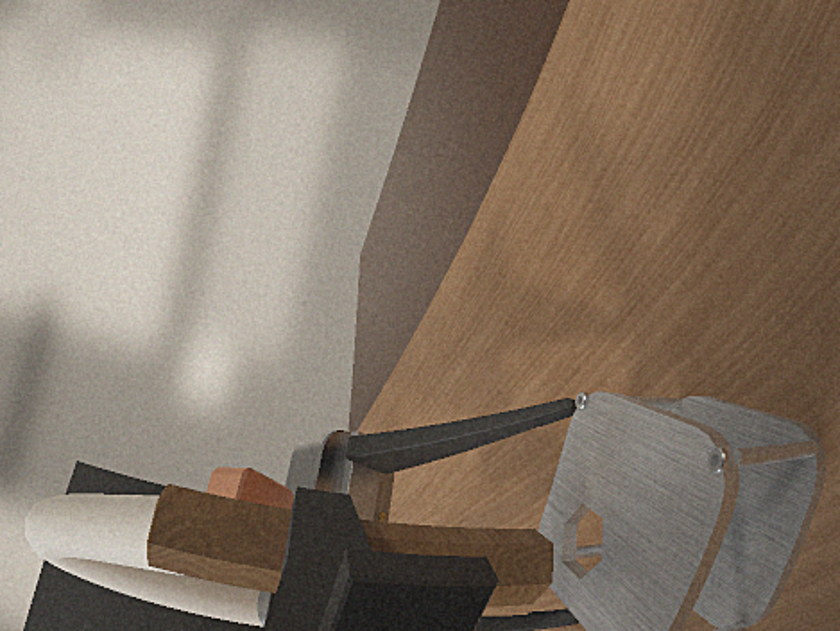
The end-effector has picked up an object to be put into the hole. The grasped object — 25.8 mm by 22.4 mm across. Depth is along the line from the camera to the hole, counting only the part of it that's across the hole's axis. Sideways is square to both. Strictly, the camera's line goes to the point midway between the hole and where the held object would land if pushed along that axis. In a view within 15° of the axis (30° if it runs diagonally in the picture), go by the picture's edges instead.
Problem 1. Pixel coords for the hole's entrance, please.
(581, 541)
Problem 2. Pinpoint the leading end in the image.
(535, 566)
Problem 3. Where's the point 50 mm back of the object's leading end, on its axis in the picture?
(384, 563)
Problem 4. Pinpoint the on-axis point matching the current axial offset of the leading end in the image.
(546, 543)
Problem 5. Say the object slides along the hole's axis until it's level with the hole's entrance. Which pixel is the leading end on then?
(570, 563)
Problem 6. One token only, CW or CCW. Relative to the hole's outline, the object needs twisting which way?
CW
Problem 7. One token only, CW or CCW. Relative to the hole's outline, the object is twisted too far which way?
CCW
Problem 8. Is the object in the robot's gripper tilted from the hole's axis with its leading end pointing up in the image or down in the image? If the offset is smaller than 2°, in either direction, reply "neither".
neither
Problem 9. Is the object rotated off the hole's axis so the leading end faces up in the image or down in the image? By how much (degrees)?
down, 1°
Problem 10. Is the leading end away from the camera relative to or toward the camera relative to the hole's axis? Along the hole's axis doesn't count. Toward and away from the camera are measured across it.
away
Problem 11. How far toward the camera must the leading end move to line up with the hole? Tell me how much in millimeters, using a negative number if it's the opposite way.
6
